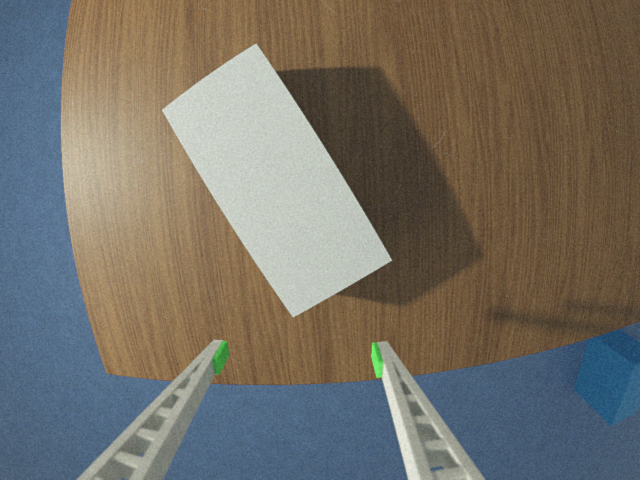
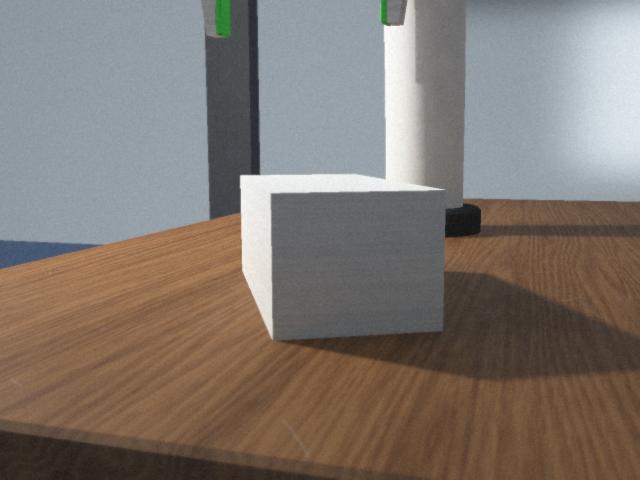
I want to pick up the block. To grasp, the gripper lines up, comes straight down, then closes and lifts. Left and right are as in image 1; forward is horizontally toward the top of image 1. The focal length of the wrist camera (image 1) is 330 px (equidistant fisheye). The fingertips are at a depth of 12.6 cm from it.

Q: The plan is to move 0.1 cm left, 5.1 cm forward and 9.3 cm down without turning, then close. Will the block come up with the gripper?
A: No.
